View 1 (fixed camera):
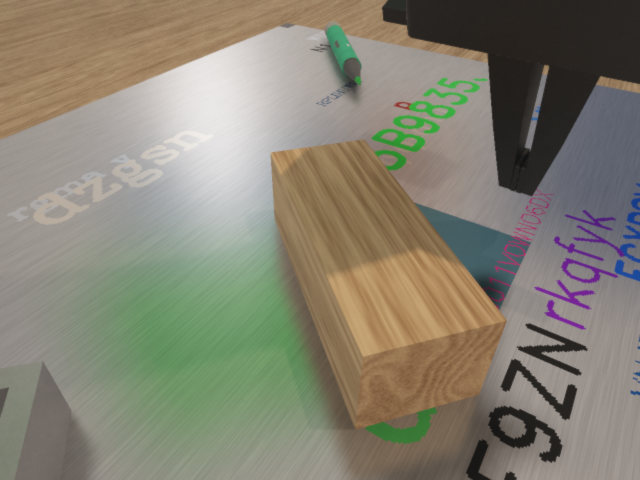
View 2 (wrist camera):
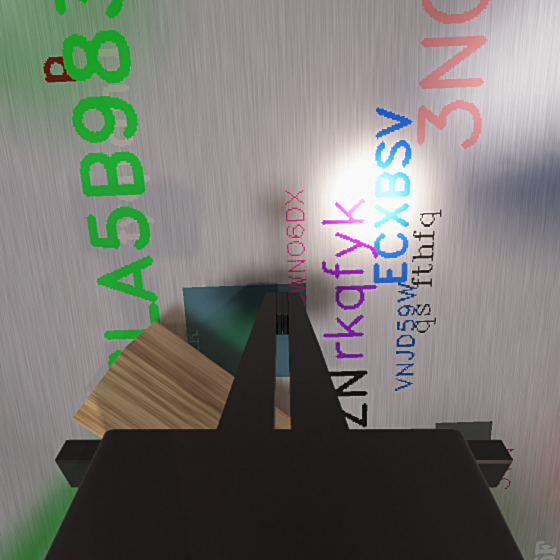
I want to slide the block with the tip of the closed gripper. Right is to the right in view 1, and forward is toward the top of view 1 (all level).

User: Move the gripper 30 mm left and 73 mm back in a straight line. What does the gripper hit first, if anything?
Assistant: The block
